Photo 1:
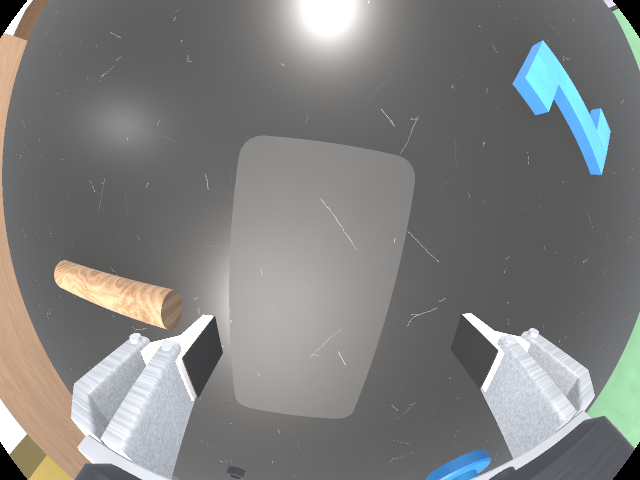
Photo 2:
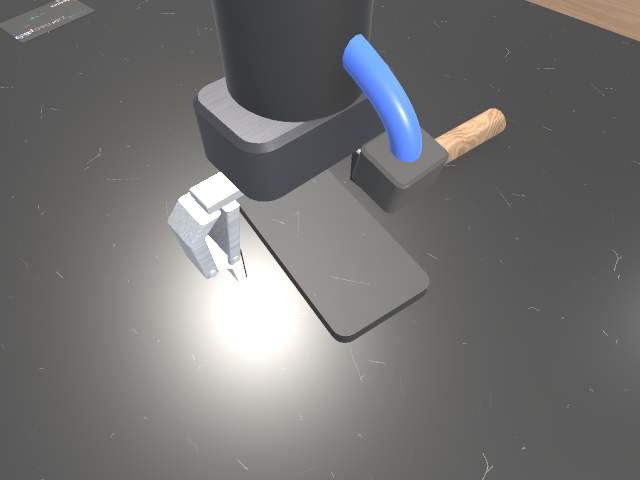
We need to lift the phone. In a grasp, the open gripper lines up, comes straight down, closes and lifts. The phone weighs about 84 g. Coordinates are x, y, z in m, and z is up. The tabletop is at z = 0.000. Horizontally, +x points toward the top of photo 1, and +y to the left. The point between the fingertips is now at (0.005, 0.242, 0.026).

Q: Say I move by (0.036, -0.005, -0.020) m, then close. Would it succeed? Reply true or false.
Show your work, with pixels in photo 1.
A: Open fingertips: (235, 241) and (456, 243)
Their height above the table: 0.006 m
Way in: a finger hits the phone at (231, 232).
Answer: false

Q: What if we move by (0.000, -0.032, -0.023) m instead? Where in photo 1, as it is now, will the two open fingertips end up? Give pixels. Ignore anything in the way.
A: (298, 313) and (481, 303)

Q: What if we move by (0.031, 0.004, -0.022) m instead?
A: (220, 251) and (439, 253)
